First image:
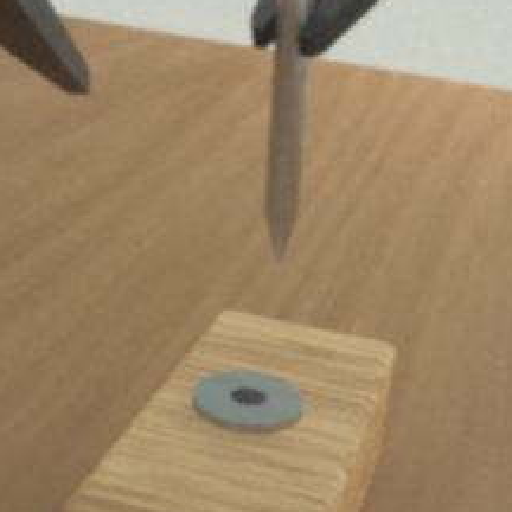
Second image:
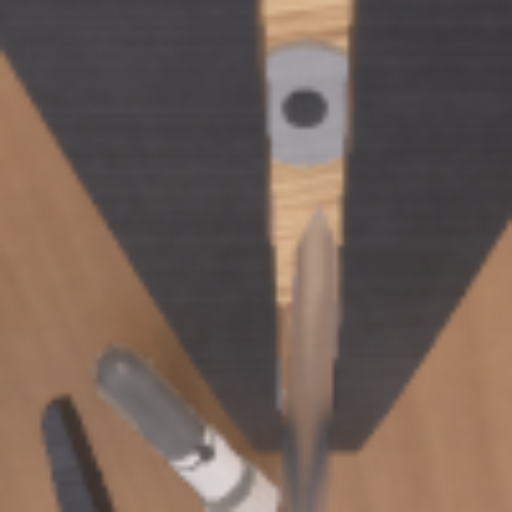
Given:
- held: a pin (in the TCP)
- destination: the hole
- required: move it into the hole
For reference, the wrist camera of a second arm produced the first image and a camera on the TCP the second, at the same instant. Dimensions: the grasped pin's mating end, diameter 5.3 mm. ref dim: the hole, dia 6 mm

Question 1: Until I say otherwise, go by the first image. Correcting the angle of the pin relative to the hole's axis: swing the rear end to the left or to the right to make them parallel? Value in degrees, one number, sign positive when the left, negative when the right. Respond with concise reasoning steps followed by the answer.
Tip at [278, 262]
30 mm back along its center line: [290, 66]
If it were straight, that would be at [303, 69]
The difference has a component of 12.3 px to the left
At about 6.93 px/mm, that's 12.3 / 6.93 = 1.8 mm
Its rear end leans asin(1.8 / 30) = 3° that way, so its tip points to the right
=> -3

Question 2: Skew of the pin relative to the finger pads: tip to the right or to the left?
Right

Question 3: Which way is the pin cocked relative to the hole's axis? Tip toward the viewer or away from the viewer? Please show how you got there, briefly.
Tip at [278, 262]
30 mm back along its center line: [290, 66]
If it were straight, that would be at [303, 69]
The difference has a component of 1.2 px away from the viewer
At about 1.32 px/mm, that's 1.2 / 1.32 = 0.9 mm
Its rear end leans asin(0.9 / 30) = 2° that way, so its tip points toward the viewer
=> Toward

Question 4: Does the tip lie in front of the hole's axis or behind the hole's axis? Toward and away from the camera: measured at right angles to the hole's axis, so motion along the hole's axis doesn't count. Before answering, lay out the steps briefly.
The first image: tip at [278, 262], hole at [248, 396]
The second image: tip at [319, 209], hole at [304, 108]
Let g be the gap along the axis, d the offset away from the first image's camera, and s the offset to the right in the first image
s ≈ 1.9 mm
In the first image it looks 20.7 mm out along the axis: 0.89 g + 0.46 d = 20.7
In the second image it looks 11.4 mm out along the axis: 0.58 g - 0.77 d - 0.27 s = 11.4
Solving: g = 22.5 mm, d = 1.5 mm
=> Behind

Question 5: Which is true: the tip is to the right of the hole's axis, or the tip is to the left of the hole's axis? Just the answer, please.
Right

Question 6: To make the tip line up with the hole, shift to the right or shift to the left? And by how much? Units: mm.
Left, 1.9 mm
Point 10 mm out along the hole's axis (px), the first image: [255, 339]
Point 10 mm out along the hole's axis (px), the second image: [306, 158]
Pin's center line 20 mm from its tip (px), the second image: [313, 325]
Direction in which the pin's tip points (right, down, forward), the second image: [0.04, -0.82, 0.57]
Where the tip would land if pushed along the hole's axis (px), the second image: [314, 93]
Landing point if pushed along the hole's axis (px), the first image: [261, 393]

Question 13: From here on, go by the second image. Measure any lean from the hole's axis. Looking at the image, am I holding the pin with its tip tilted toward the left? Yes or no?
No
